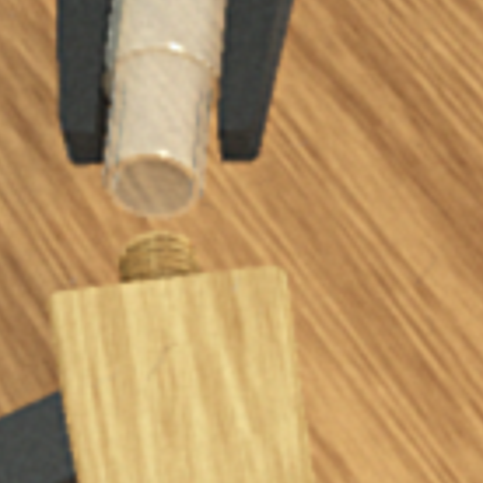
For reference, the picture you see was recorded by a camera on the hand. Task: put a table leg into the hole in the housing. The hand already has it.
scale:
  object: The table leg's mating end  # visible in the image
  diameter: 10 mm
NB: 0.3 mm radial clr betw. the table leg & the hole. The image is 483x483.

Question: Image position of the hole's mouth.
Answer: (153, 187)
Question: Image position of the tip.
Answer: (156, 258)
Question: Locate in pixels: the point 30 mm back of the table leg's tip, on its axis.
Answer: (188, 450)
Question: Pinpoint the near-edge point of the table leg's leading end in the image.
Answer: (159, 229)
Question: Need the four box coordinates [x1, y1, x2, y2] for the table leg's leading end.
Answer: [117, 229, 195, 286]
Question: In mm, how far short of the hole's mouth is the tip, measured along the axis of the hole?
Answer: 19.7 mm
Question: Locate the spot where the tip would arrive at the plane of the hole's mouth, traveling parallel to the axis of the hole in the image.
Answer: (168, 136)
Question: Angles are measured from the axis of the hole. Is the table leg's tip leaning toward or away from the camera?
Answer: It's leaning away from the camera.
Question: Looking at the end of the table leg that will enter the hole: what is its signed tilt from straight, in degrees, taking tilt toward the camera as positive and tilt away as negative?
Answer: -6°
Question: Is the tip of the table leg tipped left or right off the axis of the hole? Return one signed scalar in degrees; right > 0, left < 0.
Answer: -11
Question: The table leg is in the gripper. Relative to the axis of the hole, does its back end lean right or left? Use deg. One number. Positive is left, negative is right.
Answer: -11
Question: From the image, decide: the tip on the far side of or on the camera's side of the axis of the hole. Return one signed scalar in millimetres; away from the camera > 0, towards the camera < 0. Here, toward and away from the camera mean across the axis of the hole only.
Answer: -9.6
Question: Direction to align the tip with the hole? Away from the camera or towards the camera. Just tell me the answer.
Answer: away
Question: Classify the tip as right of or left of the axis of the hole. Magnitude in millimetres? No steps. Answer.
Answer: right, 1.3 mm
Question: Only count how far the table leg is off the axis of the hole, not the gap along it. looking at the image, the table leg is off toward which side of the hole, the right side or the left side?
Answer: the right side
